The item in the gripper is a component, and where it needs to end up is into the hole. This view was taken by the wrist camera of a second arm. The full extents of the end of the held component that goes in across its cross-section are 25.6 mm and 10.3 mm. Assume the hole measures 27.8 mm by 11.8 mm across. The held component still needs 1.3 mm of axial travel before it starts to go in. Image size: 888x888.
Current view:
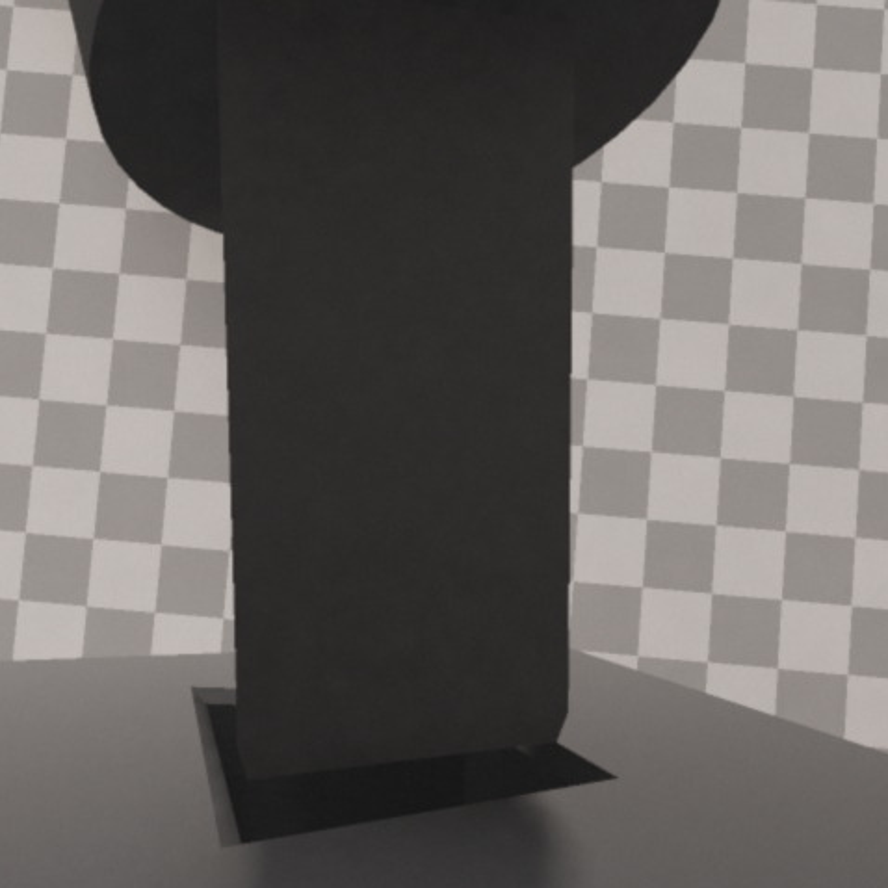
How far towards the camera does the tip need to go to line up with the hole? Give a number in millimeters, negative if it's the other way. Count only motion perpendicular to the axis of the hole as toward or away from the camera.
-1.0
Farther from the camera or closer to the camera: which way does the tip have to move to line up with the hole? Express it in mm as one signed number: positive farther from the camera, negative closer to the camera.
1.0
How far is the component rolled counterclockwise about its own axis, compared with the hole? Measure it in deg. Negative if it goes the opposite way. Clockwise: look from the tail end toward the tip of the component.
-5
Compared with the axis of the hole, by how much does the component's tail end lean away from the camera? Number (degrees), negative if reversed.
0
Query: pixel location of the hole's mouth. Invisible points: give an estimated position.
[368, 735]
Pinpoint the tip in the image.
[380, 707]
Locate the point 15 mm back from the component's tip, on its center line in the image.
[375, 304]
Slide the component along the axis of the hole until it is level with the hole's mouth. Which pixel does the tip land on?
[380, 740]
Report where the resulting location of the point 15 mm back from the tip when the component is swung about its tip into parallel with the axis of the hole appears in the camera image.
[375, 304]
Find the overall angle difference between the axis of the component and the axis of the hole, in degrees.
0
